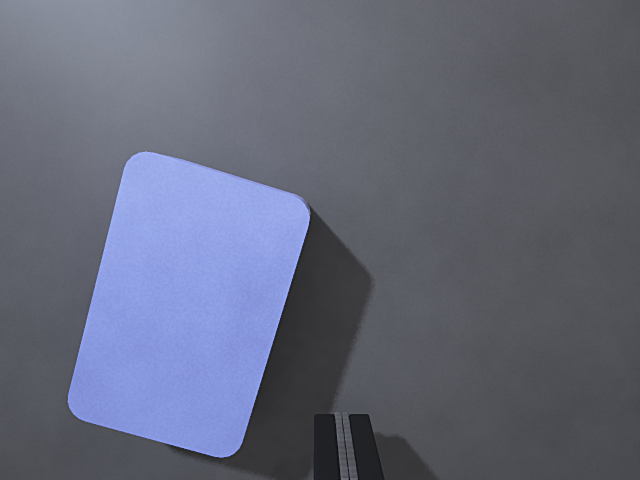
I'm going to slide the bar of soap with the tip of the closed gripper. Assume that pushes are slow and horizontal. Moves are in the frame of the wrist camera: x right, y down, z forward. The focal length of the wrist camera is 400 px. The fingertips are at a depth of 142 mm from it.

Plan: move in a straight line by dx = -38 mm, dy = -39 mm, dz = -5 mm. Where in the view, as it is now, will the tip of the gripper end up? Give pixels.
(230, 331)

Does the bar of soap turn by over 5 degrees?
No.

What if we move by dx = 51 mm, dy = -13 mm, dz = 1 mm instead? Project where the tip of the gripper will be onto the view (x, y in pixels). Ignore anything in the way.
(483, 399)

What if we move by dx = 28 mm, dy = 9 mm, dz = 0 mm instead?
(418, 462)
